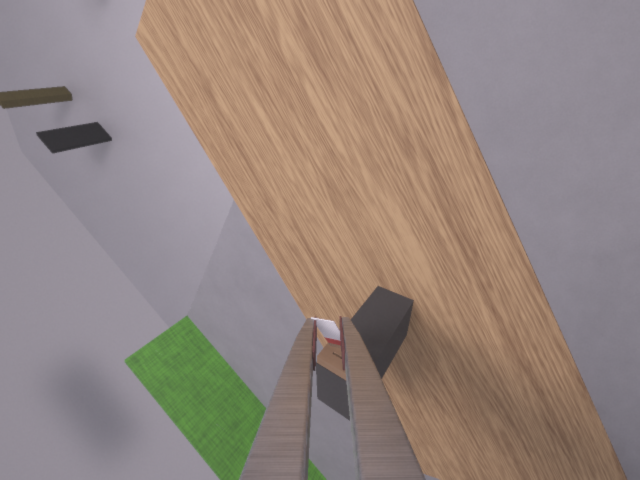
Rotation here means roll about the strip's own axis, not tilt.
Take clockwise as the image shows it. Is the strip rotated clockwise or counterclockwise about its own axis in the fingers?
Clockwise

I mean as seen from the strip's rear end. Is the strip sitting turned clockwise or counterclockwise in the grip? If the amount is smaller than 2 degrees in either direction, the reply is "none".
Clockwise
